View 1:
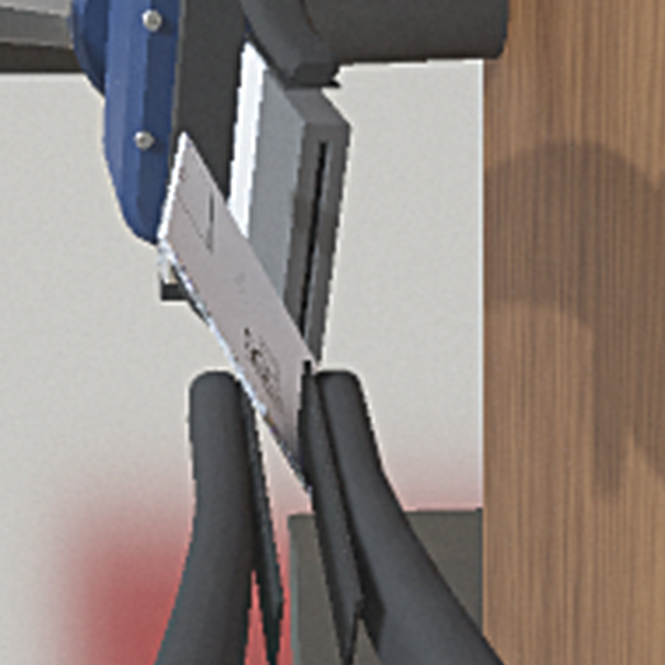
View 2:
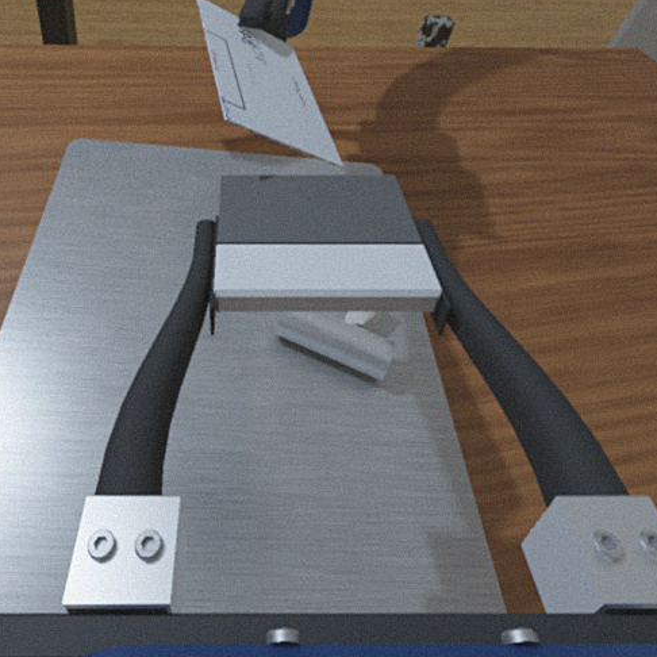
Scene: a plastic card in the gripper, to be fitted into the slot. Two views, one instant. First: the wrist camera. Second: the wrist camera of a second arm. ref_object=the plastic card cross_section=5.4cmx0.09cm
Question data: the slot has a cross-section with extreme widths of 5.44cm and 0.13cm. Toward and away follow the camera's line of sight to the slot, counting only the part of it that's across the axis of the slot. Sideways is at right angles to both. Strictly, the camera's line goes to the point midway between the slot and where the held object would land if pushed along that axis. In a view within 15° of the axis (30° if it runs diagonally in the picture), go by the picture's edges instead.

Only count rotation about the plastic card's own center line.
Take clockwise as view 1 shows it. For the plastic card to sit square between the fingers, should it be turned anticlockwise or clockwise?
Clockwise
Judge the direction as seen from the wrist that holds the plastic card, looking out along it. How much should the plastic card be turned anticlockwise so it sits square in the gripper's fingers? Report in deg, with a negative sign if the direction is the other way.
-29.7
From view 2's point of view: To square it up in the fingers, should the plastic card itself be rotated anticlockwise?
Yes
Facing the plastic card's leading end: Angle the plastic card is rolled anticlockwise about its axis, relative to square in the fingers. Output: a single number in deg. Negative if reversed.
-29.7
